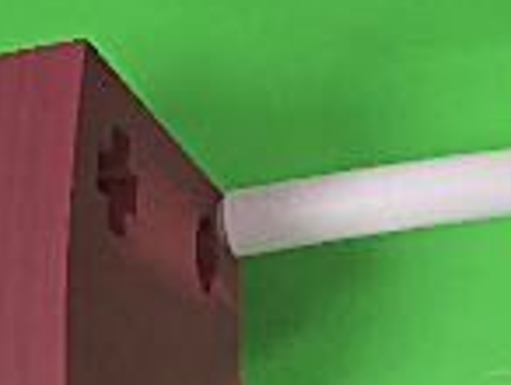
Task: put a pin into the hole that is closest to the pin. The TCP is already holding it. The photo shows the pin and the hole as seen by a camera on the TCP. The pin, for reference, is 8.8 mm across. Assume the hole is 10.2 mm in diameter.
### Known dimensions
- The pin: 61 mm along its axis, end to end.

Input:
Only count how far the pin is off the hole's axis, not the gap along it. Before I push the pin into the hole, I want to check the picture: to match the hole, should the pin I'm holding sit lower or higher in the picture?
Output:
lower
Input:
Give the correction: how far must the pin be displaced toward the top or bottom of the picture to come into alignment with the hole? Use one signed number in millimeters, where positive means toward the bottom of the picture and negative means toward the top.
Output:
+4 mm
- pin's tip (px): [223, 226]
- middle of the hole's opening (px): [207, 255]
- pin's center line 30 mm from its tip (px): [443, 190]
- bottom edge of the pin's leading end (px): [226, 248]
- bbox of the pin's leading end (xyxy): [216, 204, 229, 248]
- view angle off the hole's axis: 74°
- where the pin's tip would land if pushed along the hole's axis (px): [206, 228]
